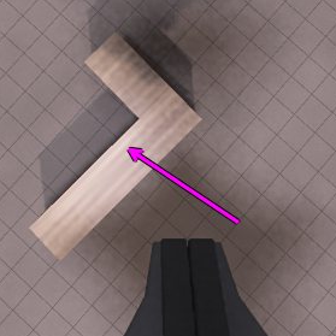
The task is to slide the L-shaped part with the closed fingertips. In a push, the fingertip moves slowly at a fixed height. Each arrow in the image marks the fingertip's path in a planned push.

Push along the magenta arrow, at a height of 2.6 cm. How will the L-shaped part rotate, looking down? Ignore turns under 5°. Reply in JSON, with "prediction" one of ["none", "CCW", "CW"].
{"prediction": "none"}

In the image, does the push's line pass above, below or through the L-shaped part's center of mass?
Through it

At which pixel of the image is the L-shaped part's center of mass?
(121, 140)

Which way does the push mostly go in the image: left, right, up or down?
left

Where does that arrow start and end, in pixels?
From (237, 221) to (130, 150)
